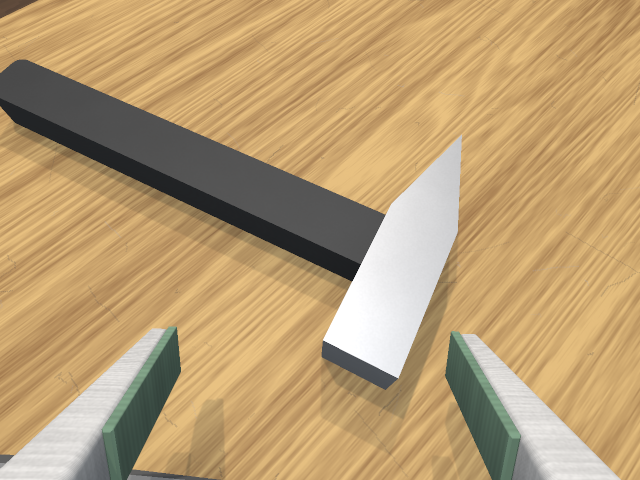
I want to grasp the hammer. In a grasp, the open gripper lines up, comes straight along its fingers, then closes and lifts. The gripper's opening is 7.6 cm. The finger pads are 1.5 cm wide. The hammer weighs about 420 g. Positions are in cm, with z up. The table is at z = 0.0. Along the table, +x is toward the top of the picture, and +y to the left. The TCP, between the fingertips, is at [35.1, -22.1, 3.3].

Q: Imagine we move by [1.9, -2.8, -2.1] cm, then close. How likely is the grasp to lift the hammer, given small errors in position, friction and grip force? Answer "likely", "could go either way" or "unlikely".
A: likely

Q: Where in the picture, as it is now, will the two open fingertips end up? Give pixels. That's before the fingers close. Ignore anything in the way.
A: [285, 307] and [503, 311]

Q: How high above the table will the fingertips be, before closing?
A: 1.2 cm

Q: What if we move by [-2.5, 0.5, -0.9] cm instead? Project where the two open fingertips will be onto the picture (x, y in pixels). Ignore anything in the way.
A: [155, 449] and [431, 453]

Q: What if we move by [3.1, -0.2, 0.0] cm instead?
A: [200, 249] and [441, 254]

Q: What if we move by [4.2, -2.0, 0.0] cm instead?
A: [261, 221] and [492, 225]

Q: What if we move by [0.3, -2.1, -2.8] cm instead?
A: [263, 358] and [482, 362]

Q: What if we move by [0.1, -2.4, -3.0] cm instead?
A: [273, 366] and [491, 369]

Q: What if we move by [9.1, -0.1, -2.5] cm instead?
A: [227, 149] and [404, 153]
